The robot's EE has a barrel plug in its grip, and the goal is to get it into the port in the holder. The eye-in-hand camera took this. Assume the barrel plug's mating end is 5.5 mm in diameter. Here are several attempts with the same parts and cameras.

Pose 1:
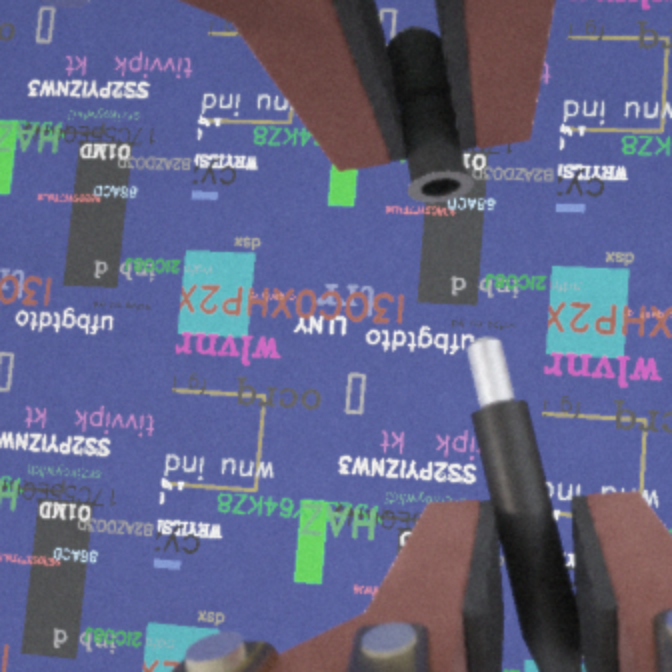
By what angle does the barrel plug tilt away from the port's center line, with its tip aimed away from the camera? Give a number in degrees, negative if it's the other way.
+5.0
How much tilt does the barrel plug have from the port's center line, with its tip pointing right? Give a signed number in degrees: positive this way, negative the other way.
-2.8
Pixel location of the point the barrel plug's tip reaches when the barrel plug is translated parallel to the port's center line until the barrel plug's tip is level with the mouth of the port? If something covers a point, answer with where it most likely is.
[455, 194]

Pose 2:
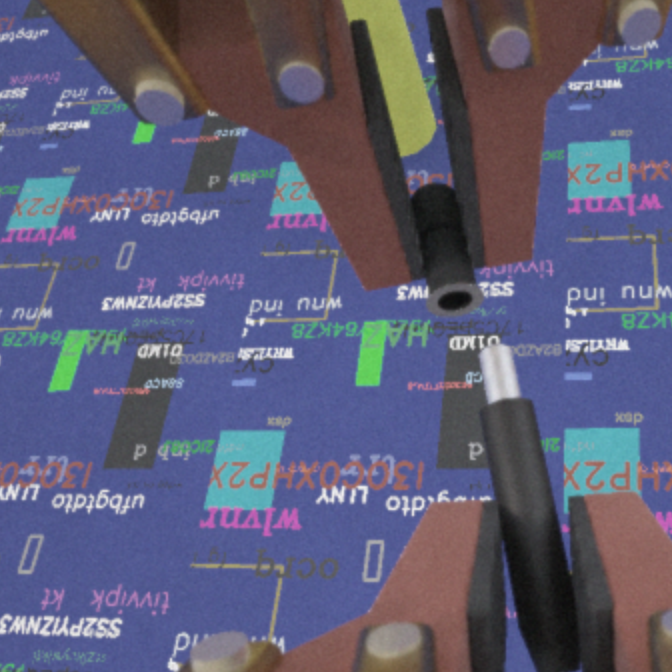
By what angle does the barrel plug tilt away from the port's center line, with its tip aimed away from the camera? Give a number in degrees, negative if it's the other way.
-1.0
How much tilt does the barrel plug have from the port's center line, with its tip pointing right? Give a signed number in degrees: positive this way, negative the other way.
+1.4
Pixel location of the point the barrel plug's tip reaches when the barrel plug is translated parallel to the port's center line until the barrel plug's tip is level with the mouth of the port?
[482, 294]

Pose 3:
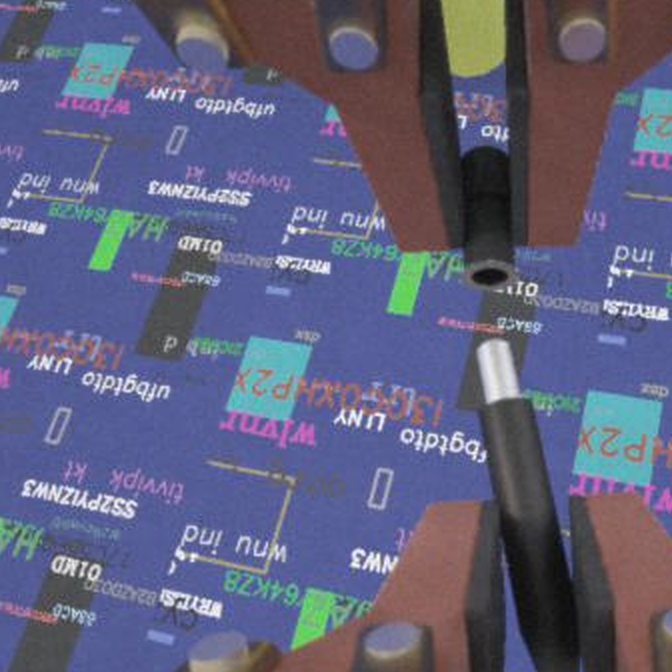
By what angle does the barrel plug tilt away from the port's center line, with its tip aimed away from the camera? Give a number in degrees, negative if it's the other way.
0.0
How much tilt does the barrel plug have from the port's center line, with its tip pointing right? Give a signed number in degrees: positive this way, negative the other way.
-8.6
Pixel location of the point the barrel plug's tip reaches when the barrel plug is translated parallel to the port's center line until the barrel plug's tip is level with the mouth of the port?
[489, 277]

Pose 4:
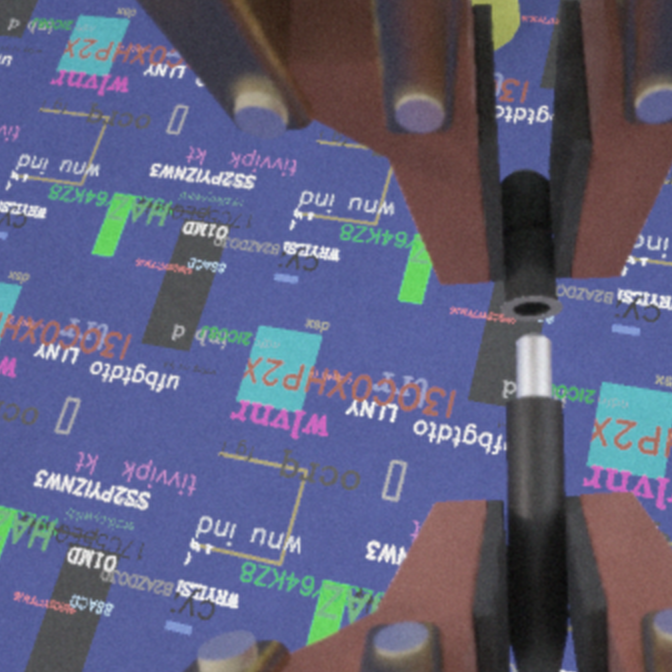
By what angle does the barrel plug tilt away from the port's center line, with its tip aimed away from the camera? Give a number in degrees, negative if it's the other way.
-0.4
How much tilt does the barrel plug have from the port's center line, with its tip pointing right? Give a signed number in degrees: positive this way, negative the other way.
+2.3
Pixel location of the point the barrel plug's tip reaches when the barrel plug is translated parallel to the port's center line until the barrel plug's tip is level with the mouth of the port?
[531, 305]

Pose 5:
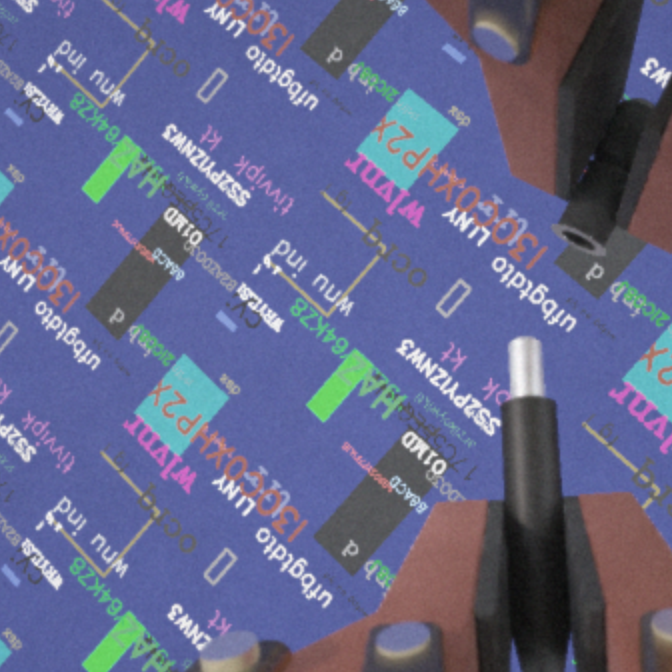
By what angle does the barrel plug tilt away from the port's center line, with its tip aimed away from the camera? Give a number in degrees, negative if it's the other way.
+21.1
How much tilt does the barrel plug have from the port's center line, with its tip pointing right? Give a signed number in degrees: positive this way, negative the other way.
-27.9
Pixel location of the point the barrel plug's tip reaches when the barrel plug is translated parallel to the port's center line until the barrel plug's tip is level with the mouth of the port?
[577, 236]

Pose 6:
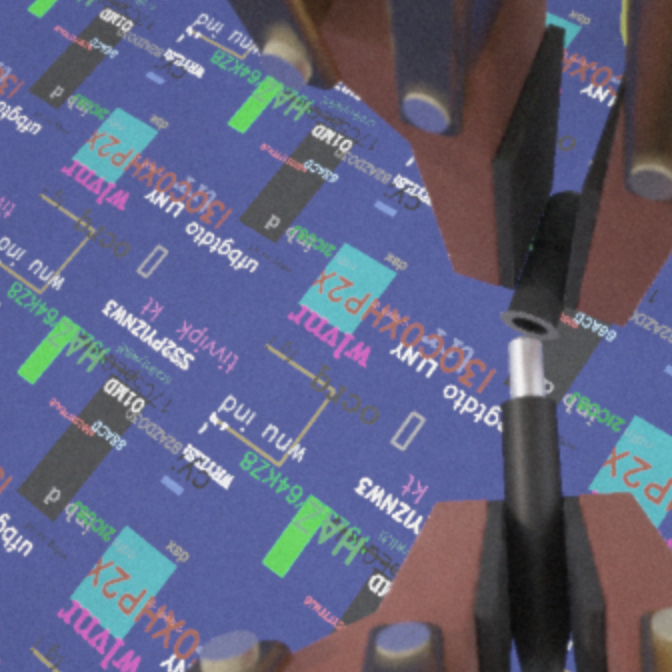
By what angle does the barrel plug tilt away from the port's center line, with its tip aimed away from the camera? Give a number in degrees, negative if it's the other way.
+6.7
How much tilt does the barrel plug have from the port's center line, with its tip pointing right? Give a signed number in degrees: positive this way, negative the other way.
-21.4
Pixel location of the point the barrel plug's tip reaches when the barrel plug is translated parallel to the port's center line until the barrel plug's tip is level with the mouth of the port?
[530, 325]

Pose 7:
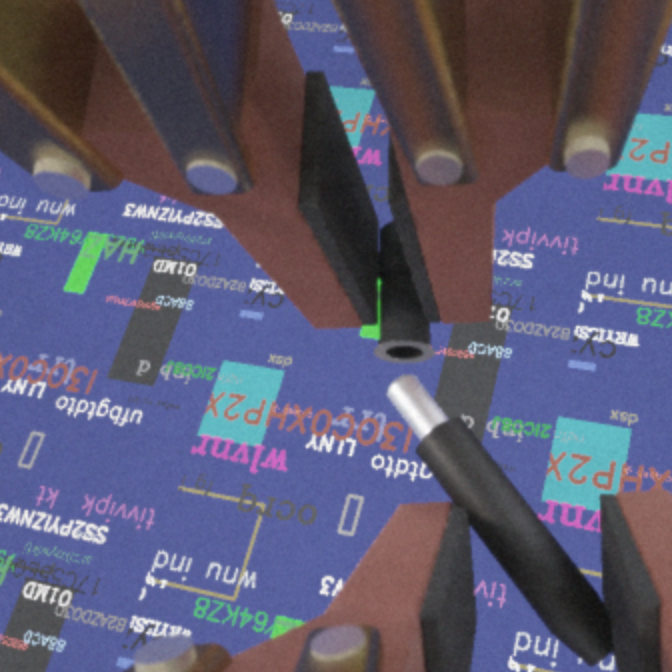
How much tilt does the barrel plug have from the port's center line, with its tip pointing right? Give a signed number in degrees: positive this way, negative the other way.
-34.5
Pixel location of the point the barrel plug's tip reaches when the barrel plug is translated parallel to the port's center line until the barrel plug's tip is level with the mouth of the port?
[398, 343]

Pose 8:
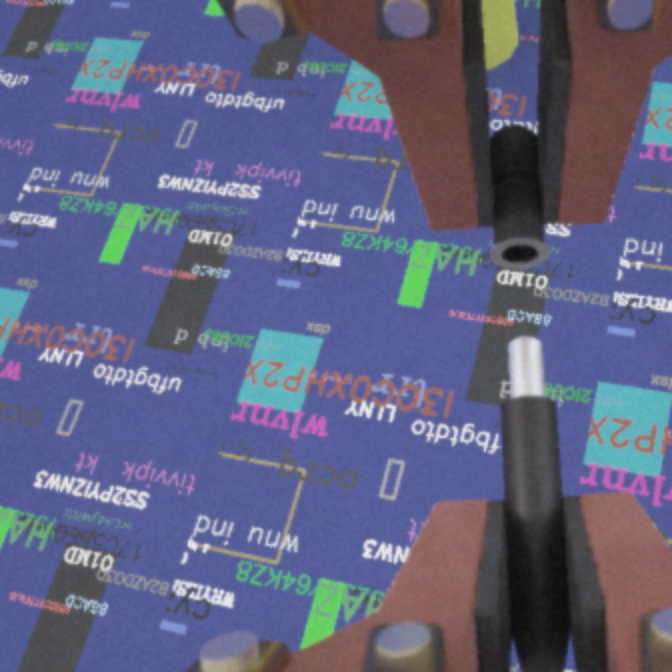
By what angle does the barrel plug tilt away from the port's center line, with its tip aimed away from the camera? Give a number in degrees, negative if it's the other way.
0.0
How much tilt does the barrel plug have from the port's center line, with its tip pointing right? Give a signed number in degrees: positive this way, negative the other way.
0.0
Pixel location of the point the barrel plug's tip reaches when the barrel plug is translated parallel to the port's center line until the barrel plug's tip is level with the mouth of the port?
[519, 254]
